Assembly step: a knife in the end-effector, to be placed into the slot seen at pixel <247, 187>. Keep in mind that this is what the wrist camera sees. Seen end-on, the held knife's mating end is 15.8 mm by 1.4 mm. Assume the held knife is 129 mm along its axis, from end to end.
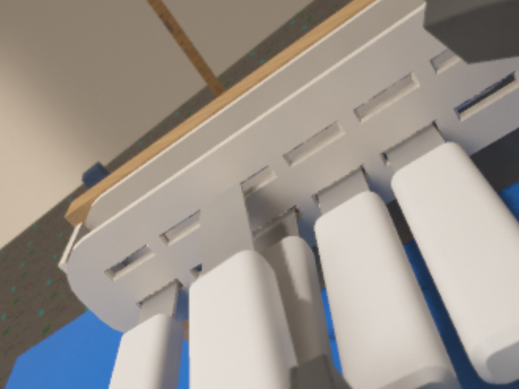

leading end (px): (220, 196)
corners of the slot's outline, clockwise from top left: (221, 198), (267, 168), (273, 176), (227, 205)
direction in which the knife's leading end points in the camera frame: [-0.10, -0.54, 0.83]
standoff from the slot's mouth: 2 mm
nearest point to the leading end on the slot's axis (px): (247, 189)
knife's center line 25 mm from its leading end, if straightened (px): (217, 235)
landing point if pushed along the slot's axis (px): (220, 193)

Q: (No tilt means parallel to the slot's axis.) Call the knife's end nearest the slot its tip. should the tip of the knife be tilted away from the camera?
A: no

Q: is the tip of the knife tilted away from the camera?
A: yes

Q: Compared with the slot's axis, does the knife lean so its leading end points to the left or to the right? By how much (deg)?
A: 4.4° left

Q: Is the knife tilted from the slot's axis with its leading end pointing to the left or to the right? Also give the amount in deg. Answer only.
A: 4.4° left

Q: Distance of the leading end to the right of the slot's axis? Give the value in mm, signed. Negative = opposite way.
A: -8

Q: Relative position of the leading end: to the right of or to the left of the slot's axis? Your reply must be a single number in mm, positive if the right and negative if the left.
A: -8

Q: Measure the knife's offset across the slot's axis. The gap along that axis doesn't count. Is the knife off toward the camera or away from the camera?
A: away from the camera

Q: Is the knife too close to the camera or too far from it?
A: Too far
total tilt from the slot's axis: 5.8°
